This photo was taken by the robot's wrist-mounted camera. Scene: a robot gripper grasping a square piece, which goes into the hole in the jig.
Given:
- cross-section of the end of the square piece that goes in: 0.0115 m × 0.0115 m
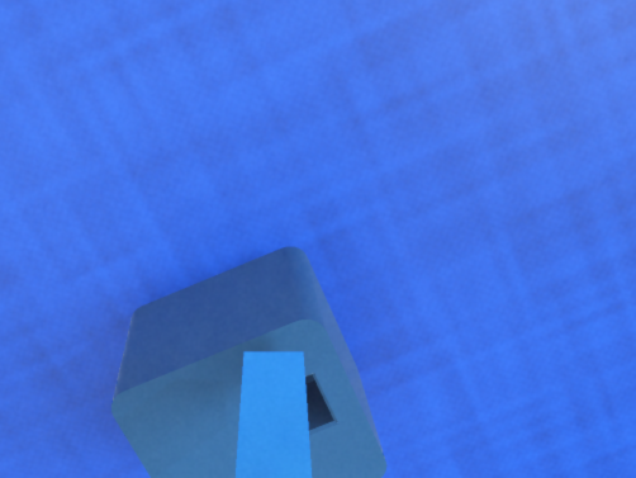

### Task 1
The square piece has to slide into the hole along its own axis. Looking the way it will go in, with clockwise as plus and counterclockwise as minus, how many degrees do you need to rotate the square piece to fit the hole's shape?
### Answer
-23°
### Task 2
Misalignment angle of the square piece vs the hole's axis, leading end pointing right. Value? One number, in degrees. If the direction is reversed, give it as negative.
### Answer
4
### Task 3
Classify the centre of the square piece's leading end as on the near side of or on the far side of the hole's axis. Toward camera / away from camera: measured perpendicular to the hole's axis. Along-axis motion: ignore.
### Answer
near side
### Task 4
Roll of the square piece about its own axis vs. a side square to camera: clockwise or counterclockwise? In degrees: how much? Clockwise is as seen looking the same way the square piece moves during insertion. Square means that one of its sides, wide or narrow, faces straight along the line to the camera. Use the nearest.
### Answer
0 deg
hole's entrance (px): [295, 410]
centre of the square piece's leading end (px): [273, 376]
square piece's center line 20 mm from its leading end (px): [273, 447]
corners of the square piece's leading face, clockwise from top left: [243, 351], [303, 351], [302, 401], [244, 401]
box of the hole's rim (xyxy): [255, 376, 334, 444]
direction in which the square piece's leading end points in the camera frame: [0.00, -0.34, 0.94]
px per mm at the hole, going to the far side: 3.9
